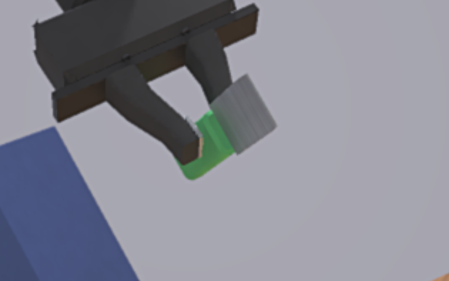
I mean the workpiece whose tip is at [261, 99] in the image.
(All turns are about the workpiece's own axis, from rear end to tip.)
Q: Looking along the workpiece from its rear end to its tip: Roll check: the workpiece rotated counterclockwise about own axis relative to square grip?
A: no
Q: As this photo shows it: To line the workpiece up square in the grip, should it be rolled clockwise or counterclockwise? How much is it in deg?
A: 3° clockwise
